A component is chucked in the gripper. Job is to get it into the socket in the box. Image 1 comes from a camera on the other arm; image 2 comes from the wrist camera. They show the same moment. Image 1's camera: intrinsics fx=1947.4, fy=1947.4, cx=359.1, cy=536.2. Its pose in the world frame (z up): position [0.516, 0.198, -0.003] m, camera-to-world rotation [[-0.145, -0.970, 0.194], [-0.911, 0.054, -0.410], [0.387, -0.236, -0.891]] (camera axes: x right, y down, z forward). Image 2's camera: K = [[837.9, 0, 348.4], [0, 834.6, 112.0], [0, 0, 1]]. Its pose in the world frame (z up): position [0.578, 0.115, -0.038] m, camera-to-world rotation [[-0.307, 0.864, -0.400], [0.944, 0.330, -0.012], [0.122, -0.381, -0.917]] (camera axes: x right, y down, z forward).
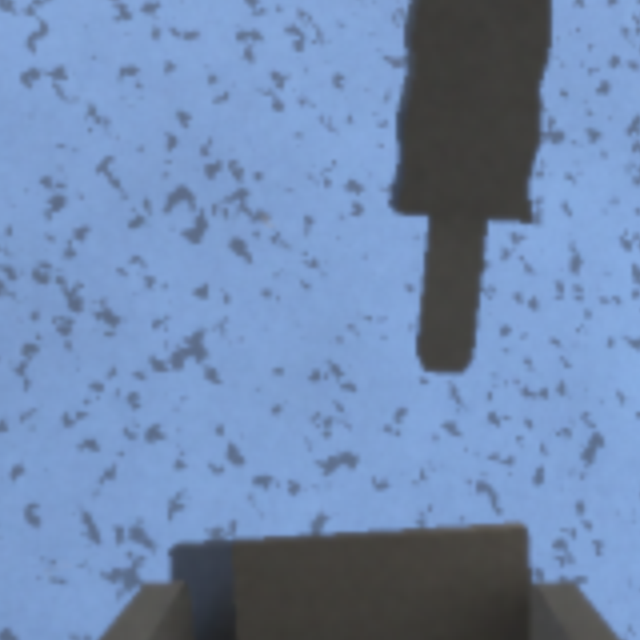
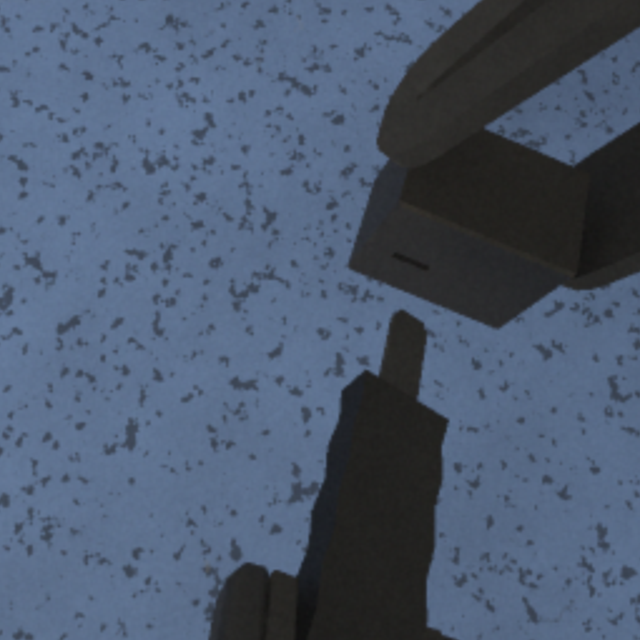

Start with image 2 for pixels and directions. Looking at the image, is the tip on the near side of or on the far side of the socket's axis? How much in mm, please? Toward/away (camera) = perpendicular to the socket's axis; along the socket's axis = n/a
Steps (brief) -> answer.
Image 2: tip at [410, 316], socket at [410, 261]
Image 1: tip at [442, 372], socket at [398, 529]
Let g be the gap along the axis, d the offset away from image 2's camera, and s the offset to the right in image 2
s ≈ 1.7 mm
In image 2 it looks 6.1 mm out along the axis: 0.89 g + 0.46 d = 6.1
In image 1 it looks 4.2 mm across the axis (right is positive): -0.55 d - 0.84 s = 4.2
Solving: g = 12.1 mm, d = -10.2 mm
So: Near side, 10.2 mm

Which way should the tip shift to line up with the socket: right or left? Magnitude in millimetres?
Left, 1.7 mm

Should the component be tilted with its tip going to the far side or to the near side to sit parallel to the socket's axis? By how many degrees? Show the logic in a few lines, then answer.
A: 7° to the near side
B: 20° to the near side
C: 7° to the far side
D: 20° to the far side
If it were straight, the component would be seen about 66° from end-on
It's seen about 46° from end-on
Its rear end leans 66 - 46 = 20° to the near side, so its tip points to the far side
So: B

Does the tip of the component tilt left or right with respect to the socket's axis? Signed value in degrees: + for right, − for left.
-3
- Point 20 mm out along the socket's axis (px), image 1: [384, 292]
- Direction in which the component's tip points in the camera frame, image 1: [-0.09, 0.94, 0.32]
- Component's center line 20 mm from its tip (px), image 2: [384, 467]
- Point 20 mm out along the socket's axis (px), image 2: [372, 405]
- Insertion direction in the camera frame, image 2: [0.27, -0.76, 0.58]
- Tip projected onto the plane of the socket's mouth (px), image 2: [433, 228]
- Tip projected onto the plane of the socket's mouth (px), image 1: [451, 526]
